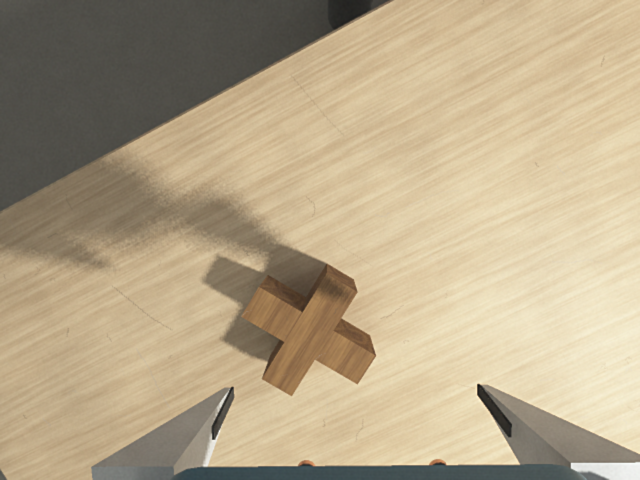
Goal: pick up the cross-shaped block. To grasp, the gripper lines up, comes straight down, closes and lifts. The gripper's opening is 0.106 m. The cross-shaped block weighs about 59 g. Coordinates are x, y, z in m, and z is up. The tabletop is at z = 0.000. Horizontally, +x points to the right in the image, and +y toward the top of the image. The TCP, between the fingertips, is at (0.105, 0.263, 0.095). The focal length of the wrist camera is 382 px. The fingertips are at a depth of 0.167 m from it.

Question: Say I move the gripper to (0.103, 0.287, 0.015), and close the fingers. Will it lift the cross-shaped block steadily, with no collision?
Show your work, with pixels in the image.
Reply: Open fingertips: (261, 293) and (427, 290)
Their height above the table: 0.015 m
Way in: a finger hits the cross-shaped block at (253, 297).
Answer: No

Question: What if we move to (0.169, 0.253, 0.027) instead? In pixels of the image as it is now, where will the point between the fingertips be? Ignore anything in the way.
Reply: (451, 350)

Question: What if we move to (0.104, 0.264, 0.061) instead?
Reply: (348, 355)

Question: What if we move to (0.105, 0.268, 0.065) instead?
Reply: (350, 352)

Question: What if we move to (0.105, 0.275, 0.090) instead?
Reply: (354, 360)

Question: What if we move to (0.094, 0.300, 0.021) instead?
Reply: (329, 273)

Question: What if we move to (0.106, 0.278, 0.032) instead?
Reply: (348, 313)

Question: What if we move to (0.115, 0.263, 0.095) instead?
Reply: (377, 390)

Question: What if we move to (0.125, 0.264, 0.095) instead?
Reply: (401, 390)
